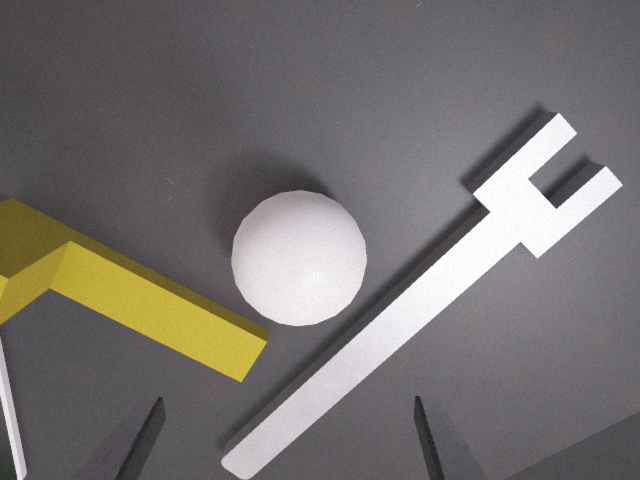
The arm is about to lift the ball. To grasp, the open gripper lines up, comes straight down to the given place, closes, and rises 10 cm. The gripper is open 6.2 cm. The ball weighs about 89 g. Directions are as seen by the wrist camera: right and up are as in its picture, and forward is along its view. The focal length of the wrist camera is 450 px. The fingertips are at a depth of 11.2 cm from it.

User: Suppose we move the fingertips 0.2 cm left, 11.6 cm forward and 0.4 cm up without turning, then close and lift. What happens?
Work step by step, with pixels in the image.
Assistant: Open fingertips: (240, 315) and (362, 314)
Their height above the table: 3.6 cm
Way in: clear.
The fingers overlap it by 1.6 cm from their tips.
They meet a corner or a slope.
That's too steep for friction to hold.
Answer: It slips out as the fingers close.
